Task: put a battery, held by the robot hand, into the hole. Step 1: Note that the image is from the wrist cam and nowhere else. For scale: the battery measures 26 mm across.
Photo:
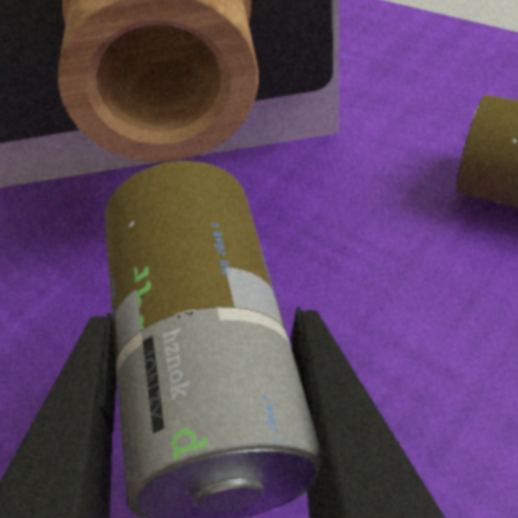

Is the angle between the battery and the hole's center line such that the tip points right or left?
Left

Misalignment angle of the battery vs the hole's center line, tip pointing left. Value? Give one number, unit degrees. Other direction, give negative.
+6

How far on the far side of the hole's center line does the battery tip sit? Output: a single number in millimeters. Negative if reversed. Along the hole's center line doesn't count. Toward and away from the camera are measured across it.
+4.9

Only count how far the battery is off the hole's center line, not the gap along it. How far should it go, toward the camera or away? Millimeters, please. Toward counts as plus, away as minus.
+4.9 mm

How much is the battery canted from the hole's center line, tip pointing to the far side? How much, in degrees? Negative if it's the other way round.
-2
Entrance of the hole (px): (159, 87)
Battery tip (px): (176, 213)
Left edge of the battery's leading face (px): (104, 221)
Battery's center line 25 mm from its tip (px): (197, 329)
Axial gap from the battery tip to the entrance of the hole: 33.3 mm
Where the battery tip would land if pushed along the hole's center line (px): (171, 105)
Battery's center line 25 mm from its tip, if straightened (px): (181, 327)
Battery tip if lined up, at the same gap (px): (161, 194)
